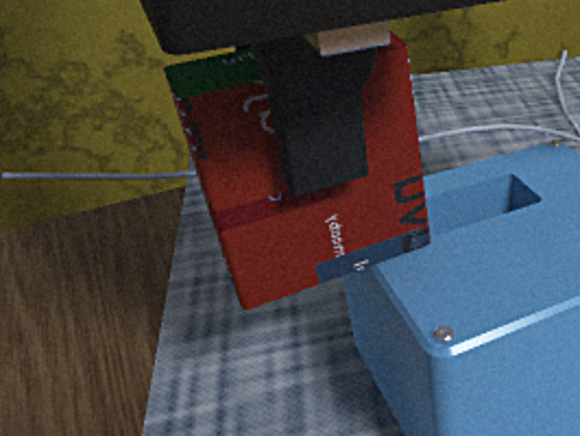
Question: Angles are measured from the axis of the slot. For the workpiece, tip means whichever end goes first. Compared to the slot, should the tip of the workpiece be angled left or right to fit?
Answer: Left.
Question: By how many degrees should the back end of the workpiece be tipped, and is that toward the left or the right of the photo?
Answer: 2°, toward the right.
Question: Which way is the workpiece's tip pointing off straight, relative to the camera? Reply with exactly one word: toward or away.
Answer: away
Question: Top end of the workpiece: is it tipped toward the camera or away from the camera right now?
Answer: toward
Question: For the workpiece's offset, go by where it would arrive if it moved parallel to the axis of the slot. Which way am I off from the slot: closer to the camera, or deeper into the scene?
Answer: Closer to the camera.
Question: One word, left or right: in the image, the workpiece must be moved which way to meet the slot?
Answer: right
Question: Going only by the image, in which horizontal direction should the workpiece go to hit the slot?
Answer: Rightward
